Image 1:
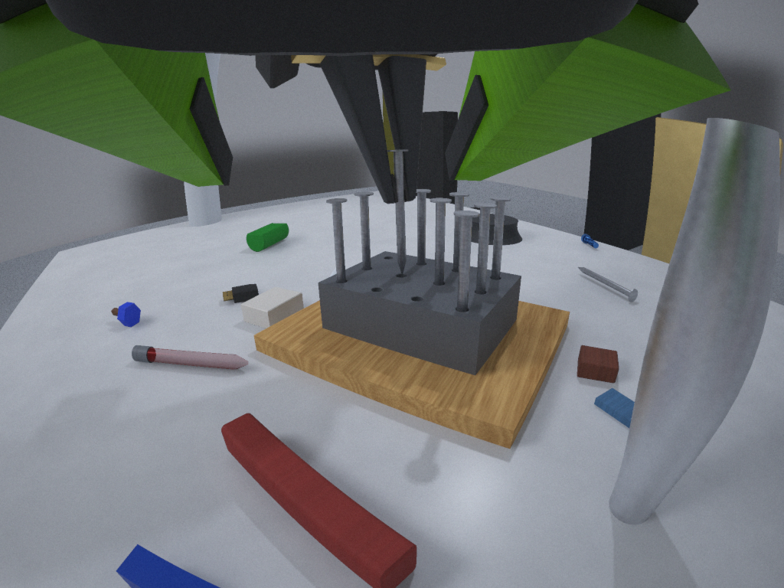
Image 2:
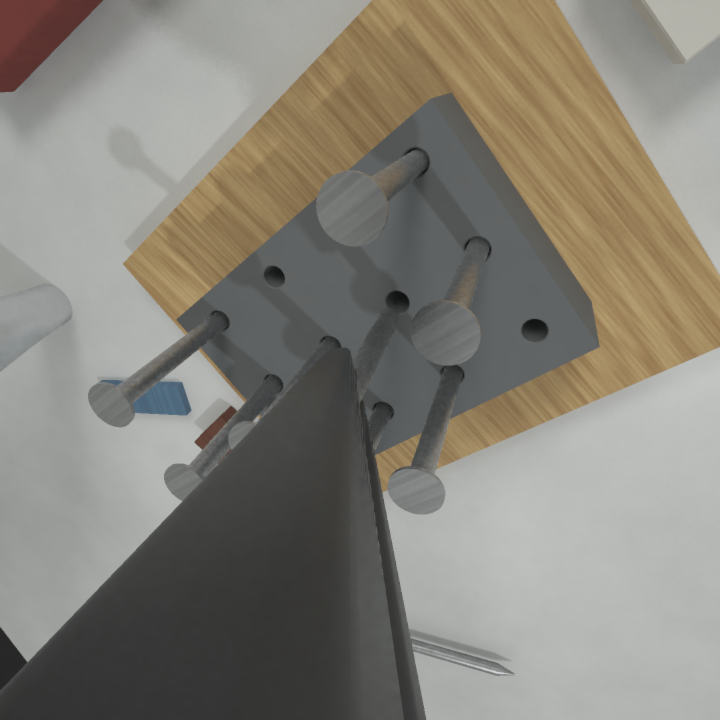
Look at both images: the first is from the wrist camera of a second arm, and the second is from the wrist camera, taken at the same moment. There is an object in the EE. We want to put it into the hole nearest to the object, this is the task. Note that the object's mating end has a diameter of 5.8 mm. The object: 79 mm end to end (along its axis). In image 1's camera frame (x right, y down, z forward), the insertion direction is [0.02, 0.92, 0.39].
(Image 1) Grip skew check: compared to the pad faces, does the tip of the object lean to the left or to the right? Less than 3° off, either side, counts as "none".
none

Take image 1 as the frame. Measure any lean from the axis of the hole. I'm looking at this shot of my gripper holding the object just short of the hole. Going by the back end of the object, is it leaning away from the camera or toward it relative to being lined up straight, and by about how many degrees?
Away from the camera, 2.2°

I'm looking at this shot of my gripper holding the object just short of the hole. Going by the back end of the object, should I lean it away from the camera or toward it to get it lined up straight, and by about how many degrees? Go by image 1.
Toward the camera, 2.2°

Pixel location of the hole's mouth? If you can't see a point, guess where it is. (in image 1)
[401, 275]

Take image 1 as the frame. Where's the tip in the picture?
[402, 273]

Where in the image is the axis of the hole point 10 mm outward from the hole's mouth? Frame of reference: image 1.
[401, 260]

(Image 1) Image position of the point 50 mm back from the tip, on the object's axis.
[399, 196]

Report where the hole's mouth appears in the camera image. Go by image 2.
[397, 302]

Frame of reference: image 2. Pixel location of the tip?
[395, 306]

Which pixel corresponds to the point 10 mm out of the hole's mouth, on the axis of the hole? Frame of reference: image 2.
[388, 316]

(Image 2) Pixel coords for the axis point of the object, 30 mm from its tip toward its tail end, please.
[370, 353]

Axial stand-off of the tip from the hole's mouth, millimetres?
1.1 mm

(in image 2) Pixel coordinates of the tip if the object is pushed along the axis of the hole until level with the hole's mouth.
[396, 304]

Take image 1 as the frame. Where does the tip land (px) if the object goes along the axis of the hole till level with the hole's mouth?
[402, 275]
